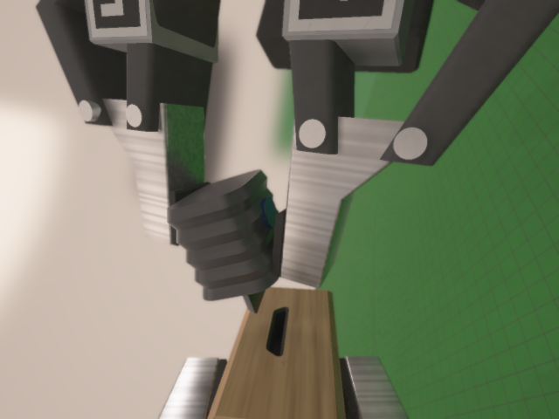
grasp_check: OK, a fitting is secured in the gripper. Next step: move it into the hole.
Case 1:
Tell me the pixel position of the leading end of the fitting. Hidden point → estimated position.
[260, 293]
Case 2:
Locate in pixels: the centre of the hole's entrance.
[278, 328]
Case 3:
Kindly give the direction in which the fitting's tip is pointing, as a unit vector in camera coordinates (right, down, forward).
[0.30, 0.90, 0.30]
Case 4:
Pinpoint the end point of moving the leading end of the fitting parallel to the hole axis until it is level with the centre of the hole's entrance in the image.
[261, 328]
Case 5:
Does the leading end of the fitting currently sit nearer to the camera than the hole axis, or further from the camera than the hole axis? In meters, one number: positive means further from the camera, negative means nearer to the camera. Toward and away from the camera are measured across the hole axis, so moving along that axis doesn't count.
0.000
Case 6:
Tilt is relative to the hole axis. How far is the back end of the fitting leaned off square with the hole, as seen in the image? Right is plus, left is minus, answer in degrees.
-18°
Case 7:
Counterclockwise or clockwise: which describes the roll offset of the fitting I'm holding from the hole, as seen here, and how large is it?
Clockwise, 3°.
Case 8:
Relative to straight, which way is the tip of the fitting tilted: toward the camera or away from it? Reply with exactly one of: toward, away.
toward
